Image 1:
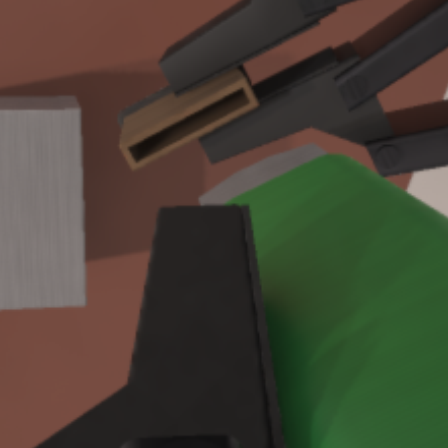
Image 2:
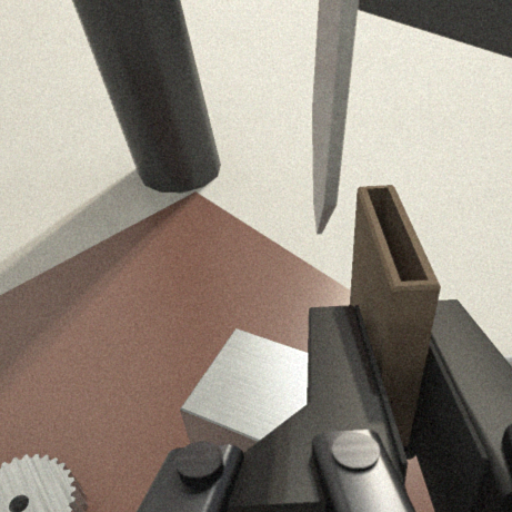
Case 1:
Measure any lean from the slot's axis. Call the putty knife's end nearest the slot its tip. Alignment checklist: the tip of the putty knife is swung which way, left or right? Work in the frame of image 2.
left
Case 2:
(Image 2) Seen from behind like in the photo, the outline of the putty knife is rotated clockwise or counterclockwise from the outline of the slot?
clockwise
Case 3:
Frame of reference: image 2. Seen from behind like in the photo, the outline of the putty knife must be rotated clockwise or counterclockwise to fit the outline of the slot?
counterclockwise
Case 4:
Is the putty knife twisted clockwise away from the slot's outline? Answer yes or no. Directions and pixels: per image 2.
Yes
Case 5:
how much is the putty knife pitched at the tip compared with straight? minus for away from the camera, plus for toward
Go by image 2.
-2°
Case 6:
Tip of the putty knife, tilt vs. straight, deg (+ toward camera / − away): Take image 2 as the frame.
-2°
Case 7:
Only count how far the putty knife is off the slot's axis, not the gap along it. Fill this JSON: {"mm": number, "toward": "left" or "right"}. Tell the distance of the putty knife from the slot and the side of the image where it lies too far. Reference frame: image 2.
{"mm": 9, "toward": "left"}
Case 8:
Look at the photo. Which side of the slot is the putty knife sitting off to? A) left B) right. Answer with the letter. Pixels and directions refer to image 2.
A
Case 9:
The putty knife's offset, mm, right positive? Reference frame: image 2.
-9 mm
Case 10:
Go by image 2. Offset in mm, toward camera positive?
9 mm
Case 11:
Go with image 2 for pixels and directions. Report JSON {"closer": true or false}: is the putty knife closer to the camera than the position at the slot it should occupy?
{"closer": true}
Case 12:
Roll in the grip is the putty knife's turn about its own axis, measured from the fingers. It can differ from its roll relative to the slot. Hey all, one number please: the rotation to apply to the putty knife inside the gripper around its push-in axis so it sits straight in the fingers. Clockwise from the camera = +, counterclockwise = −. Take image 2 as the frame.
24°
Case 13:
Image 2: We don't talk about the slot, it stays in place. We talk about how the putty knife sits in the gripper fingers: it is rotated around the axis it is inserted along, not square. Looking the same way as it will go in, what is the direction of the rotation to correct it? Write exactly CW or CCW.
CW
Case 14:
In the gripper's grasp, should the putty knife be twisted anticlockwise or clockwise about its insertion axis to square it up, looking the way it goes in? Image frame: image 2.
Clockwise
